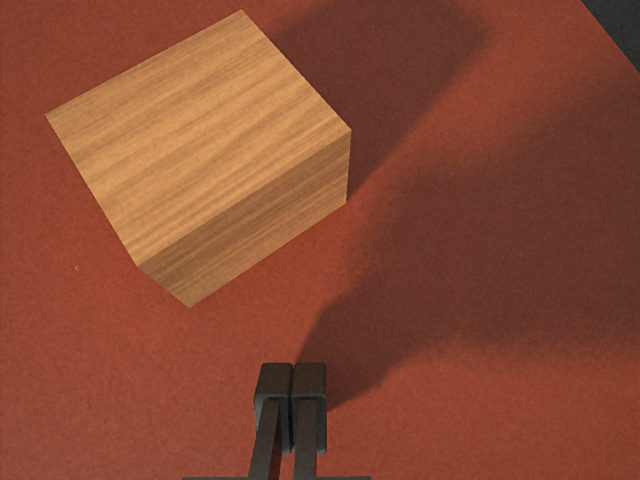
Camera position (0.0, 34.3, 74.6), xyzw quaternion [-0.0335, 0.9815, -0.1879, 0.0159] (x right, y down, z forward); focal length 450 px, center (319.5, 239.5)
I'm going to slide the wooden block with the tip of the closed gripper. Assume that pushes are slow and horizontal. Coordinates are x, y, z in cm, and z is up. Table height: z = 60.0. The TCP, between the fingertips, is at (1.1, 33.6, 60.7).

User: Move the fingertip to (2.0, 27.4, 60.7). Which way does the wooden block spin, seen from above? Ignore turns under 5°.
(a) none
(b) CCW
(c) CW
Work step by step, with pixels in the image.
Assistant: The push goes from (294, 390) to (286, 199).
In the image, it goes mostly up.
The center of mass is at (214, 164). Projected to the push's height, it's at (224, 187).
The push's line passes right of the center of mass.
Pushing up, right of the center of mass, turns it counterclockwise.
Answer: b
